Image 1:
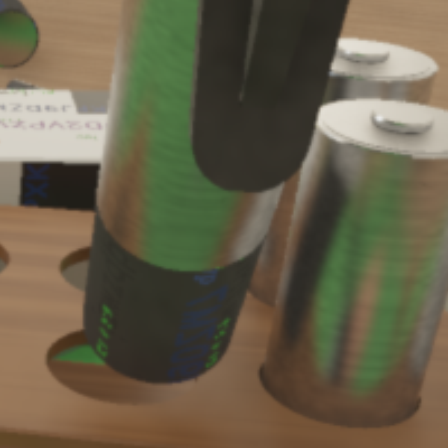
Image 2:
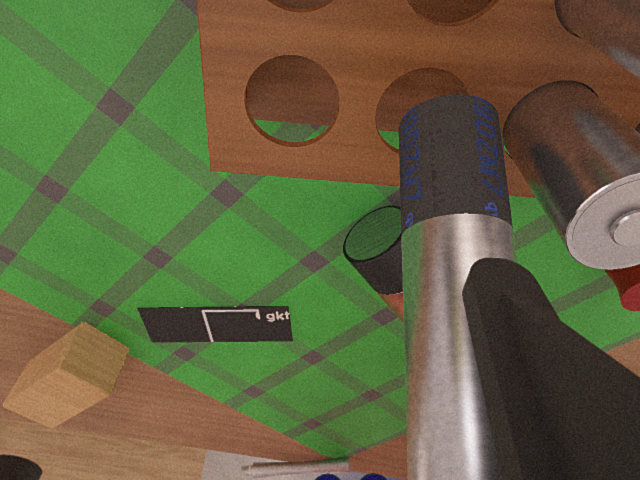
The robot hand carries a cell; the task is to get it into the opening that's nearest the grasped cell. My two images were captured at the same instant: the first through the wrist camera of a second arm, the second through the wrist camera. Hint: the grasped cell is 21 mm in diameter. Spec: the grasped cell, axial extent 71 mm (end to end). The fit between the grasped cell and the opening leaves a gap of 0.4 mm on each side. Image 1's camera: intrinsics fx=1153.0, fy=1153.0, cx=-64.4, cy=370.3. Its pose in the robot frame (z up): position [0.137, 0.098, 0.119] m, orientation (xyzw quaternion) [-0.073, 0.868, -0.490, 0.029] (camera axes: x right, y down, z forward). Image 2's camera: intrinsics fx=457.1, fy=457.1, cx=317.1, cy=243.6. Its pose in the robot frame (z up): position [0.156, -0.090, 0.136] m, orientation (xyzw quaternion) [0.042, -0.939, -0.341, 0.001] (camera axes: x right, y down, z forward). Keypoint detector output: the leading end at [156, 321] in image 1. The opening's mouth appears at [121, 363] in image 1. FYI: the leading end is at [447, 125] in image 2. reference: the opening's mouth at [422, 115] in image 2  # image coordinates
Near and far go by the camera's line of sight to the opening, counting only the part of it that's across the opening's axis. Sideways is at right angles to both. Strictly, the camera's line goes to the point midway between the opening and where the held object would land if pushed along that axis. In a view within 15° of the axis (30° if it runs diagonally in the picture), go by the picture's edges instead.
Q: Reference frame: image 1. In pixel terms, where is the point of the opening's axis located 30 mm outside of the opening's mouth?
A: [146, 165]

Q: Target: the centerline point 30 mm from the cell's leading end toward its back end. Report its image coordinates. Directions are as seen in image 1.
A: [188, 182]

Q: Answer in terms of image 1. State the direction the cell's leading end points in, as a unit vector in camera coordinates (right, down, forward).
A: [0.04, 0.51, 0.86]

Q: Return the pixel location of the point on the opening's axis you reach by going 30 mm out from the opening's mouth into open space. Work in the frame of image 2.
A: [447, 186]

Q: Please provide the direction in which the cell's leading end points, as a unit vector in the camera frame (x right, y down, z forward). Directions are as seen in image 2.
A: [0.04, -0.93, 0.38]

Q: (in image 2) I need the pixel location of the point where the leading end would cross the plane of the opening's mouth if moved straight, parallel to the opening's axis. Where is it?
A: [441, 112]

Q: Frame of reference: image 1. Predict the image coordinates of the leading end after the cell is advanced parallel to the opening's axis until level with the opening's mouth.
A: [151, 362]

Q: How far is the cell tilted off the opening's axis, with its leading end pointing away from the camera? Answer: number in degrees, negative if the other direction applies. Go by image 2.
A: -25

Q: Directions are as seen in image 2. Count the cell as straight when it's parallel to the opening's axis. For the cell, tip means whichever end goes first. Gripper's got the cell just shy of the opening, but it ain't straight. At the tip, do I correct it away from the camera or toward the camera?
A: Away

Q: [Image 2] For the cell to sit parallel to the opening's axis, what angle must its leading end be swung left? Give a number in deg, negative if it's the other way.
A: 14

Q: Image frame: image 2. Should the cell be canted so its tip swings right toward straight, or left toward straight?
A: Left

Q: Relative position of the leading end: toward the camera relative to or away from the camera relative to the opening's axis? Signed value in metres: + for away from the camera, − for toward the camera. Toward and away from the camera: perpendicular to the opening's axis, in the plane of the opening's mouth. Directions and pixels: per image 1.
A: 0.0013

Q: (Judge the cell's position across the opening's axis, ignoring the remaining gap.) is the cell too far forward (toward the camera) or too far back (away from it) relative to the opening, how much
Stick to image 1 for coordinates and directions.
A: too far back, 1.3 mm
